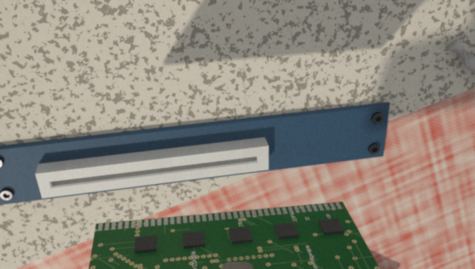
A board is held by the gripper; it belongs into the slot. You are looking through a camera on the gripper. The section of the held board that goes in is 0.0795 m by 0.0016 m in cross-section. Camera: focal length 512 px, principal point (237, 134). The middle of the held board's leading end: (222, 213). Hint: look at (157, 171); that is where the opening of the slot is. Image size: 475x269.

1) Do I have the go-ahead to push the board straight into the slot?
No. Turn the board 2 degrees counterclockwise, as seen from its rear end. Shift the board 20.7 mm left and 6.5 mm farther from the camera. Then push it straight in.

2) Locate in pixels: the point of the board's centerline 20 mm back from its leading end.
(231, 255)

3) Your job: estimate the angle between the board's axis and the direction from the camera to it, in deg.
37 degrees

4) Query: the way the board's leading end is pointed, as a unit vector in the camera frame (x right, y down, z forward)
[-0.14, -0.46, 0.87]

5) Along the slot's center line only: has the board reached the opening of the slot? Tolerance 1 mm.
no

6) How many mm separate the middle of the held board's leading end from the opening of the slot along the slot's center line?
40.1 mm

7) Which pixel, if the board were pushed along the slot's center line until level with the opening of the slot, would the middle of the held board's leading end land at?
(207, 149)

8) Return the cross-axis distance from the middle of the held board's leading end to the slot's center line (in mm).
21.7 mm
